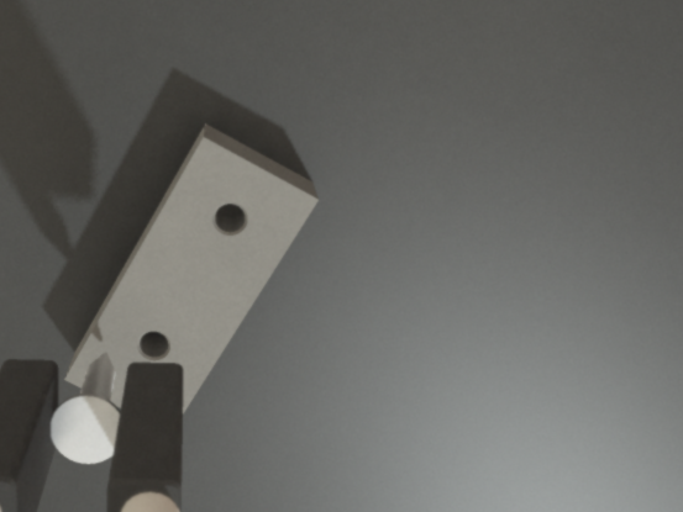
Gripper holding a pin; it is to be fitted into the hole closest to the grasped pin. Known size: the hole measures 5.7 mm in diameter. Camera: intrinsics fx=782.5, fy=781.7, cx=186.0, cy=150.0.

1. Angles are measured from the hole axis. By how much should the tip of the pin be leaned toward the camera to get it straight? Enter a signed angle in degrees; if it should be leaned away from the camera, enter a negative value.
5°

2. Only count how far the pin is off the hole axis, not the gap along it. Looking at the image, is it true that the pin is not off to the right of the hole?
Yes

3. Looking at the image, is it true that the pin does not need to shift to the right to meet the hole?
No

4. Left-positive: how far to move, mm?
-8.8 mm

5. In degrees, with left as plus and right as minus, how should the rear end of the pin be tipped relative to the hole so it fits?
+2°

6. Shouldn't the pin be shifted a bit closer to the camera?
Yes

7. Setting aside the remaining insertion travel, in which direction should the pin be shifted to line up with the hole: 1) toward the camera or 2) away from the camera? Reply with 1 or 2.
1

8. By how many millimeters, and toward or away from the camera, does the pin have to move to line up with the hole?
3.3 mm toward the camera.
